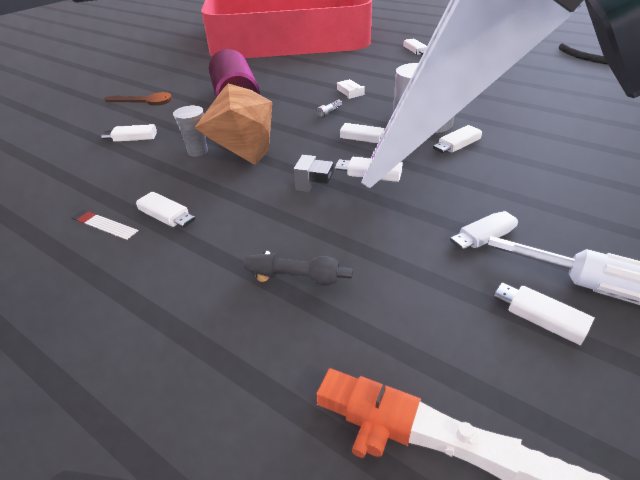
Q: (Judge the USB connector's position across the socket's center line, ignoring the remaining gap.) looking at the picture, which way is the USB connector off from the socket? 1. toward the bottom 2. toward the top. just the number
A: 2
